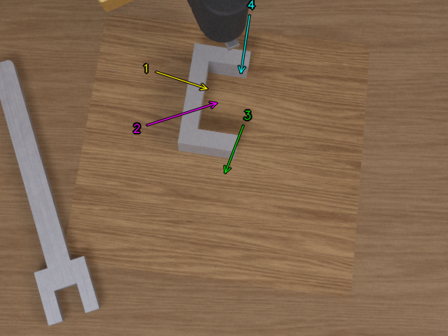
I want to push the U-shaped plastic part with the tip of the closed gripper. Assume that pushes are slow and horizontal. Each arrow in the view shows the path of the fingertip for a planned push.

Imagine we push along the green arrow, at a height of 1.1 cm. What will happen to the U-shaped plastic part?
It slides, and turns clockwise by about 25° (seen from above).
